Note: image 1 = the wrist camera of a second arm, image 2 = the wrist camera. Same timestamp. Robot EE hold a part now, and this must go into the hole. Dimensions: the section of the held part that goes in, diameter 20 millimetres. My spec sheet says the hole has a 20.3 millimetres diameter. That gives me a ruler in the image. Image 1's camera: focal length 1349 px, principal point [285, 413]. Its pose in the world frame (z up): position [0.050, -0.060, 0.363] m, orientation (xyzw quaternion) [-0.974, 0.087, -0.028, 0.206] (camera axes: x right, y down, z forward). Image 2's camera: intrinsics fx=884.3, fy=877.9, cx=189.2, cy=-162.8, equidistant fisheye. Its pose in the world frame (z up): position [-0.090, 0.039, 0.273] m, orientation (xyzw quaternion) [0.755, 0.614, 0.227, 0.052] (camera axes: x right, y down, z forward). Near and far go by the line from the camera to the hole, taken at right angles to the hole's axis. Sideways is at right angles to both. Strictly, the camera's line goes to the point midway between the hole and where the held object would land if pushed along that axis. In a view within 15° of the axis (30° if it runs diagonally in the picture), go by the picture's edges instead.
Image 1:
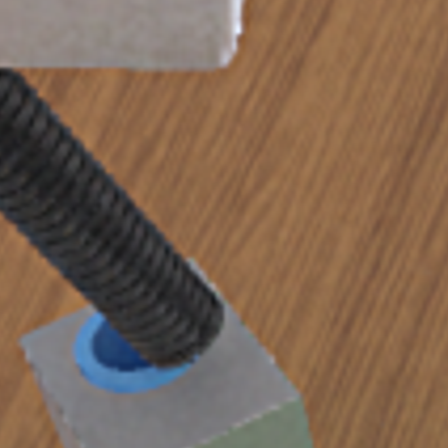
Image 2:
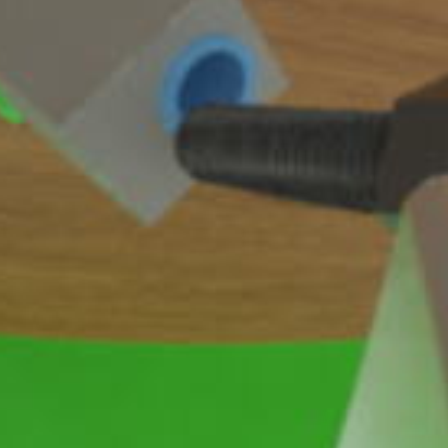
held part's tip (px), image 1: [186, 333]
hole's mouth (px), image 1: [138, 336]
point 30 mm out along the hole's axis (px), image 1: [99, 222]
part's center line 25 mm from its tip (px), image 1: [111, 253]
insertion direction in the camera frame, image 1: [0.17, 0.68, 0.71]
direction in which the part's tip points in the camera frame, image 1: [0.52, 0.57, 0.64]
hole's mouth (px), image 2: [212, 90]
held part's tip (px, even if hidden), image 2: [208, 142]
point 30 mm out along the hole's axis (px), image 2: [297, 138]
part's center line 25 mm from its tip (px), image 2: [267, 150]
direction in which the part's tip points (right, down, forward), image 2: [-0.49, 0.23, 0.84]
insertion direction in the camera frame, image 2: [-0.58, -0.13, 0.80]
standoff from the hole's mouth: 3.5 mm
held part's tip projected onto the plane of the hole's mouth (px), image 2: [199, 136]
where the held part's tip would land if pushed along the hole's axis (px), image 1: [190, 345]
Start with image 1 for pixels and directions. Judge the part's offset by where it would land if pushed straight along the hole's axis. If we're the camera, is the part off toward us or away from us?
toward us
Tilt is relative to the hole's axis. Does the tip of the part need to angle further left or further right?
Further left
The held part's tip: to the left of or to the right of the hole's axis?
right
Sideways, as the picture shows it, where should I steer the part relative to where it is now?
Further left
